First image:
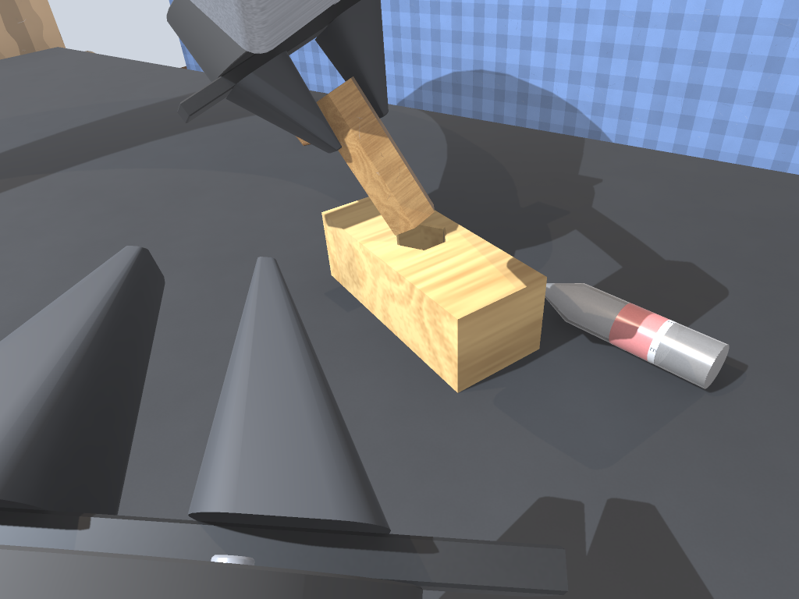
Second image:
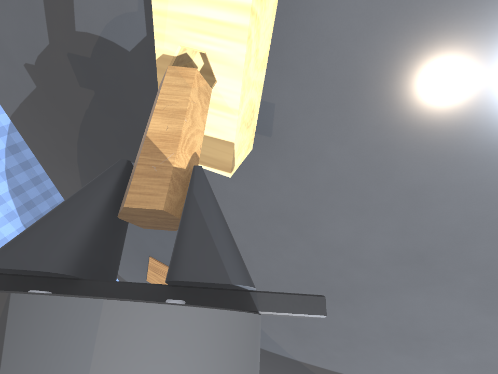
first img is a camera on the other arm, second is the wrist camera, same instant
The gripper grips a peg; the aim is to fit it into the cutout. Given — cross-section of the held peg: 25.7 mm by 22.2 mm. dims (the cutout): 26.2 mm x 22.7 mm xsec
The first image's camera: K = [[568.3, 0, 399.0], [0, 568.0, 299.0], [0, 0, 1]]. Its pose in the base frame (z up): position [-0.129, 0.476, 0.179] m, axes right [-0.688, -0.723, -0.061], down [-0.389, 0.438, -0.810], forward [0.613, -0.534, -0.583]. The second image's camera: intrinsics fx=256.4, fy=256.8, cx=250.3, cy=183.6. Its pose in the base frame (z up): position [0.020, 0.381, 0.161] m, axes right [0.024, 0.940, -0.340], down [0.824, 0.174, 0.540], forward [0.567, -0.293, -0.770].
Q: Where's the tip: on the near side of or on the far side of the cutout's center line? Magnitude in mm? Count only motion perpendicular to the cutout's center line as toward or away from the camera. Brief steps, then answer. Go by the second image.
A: The second image: tip at (186, 86), cutout at (191, 74)
The first image: tip at (414, 219), cutout at (421, 235)
Let g be the gap along the axis, d the offset away from the second image's camera, and s the offset downward in the second image
s ≈ 3.8 mm
In the second image it looks 4.9 mm out along the axis: 0.56 g + 0.83 d - 0.02 s = 4.9
In the first image it looks 7.8 mm out along the axis: 0.87 g + 0.45 d + 0.2 s = 7.8
Solving: g = 7.7 mm, d = 0.8 mm
So: far side, 0.8 mm
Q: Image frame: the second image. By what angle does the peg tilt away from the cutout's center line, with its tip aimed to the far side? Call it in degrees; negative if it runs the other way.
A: 4
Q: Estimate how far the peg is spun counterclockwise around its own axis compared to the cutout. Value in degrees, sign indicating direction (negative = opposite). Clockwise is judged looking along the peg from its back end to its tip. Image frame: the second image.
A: 0
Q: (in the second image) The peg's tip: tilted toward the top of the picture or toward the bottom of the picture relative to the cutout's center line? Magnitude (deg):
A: up, 31°
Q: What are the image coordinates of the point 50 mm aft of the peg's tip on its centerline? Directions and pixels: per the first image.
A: (356, 130)
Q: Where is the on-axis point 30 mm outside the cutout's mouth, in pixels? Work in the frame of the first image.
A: (419, 178)
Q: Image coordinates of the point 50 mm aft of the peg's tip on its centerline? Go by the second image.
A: (164, 173)
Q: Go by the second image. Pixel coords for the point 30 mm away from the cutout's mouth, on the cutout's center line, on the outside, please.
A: (155, 90)
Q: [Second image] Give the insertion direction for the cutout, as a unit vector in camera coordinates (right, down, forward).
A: [0.34, -0.54, 0.77]
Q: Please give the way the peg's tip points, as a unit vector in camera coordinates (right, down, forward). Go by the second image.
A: [0.06, -0.88, 0.48]
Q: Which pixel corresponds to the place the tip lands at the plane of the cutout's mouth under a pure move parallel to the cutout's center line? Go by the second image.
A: (194, 82)
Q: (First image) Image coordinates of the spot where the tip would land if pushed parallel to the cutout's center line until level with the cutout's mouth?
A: (415, 233)
